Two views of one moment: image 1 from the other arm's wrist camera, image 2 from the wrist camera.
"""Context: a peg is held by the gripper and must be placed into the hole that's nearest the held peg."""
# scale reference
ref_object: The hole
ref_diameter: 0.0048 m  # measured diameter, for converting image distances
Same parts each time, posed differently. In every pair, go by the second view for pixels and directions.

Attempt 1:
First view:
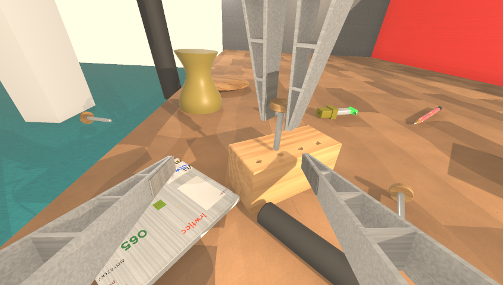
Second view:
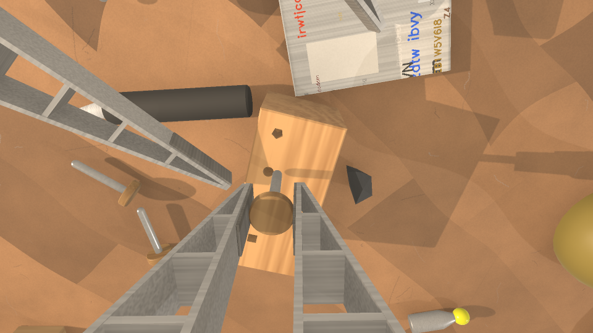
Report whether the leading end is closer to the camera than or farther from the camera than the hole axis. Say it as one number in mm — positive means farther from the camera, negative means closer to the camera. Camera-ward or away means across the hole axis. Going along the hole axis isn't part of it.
-1.0
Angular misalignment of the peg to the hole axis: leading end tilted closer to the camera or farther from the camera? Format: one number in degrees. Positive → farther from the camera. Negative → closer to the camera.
0
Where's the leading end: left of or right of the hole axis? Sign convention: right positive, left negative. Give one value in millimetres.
4.1
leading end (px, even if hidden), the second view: (277, 172)

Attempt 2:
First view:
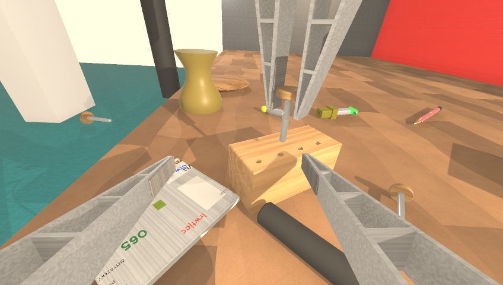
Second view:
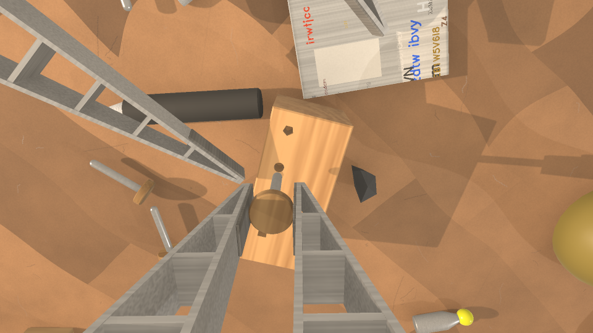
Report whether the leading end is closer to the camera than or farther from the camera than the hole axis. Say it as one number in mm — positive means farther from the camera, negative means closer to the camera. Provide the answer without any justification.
-0.2
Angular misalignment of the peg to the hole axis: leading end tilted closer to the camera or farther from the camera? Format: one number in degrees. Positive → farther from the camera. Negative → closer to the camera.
0
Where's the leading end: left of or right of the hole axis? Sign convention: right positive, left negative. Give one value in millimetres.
0.0
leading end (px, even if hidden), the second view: (277, 175)

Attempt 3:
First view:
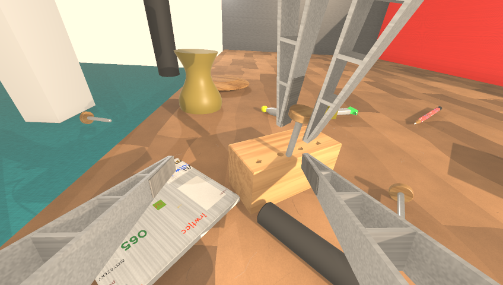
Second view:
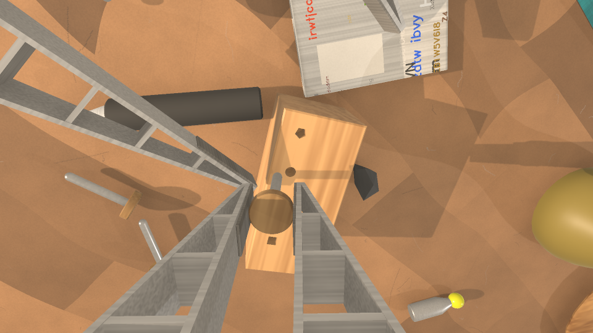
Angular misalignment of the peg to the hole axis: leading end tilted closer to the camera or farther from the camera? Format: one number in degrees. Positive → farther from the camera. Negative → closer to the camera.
4
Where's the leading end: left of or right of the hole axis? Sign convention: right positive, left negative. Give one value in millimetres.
-6.0
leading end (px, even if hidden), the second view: (277, 175)

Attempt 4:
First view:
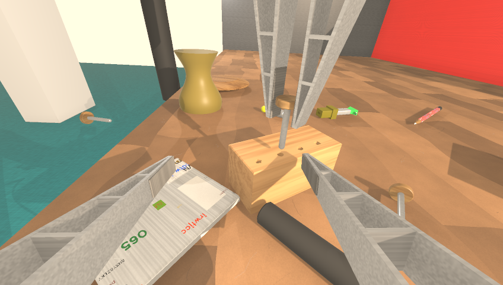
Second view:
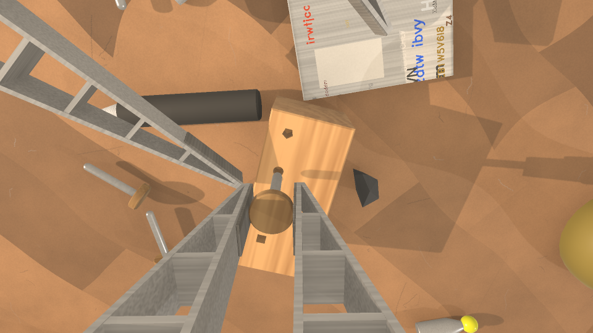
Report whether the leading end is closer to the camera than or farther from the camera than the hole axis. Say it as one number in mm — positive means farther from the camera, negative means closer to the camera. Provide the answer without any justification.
0.0
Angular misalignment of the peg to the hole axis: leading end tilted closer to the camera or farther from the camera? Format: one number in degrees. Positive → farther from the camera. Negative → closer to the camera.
0
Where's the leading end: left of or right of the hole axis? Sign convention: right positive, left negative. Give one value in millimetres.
0.0
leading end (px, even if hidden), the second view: (277, 175)

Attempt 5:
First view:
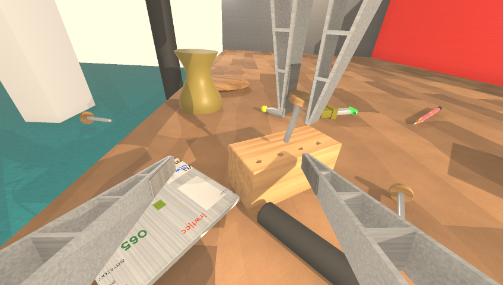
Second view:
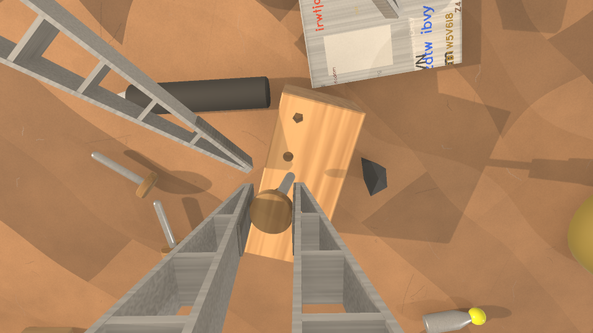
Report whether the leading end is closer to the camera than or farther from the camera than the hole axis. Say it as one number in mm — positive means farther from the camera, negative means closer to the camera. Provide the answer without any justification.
6.2
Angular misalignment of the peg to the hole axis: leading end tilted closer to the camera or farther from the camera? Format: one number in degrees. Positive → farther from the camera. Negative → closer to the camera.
-2
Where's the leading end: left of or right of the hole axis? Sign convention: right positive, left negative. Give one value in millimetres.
2.1
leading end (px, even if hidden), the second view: (291, 175)
